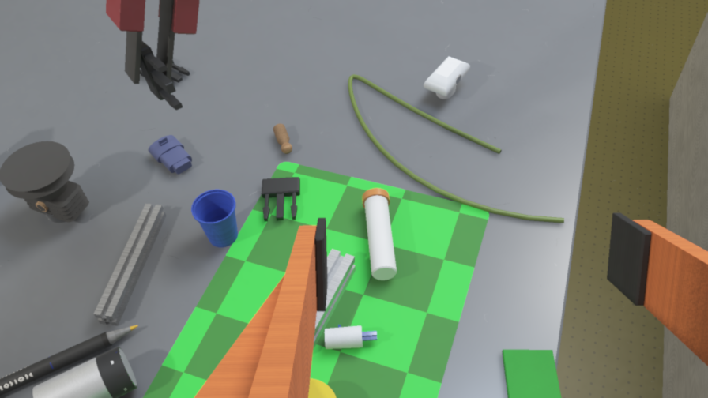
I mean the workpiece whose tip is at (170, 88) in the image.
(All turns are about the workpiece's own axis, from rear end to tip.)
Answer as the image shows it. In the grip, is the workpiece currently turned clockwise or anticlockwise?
anticlockwise

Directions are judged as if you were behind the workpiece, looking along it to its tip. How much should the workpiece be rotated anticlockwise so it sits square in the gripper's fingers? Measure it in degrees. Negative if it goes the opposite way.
25

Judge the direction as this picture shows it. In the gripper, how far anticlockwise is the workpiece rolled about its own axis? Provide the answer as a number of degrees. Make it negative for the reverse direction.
25
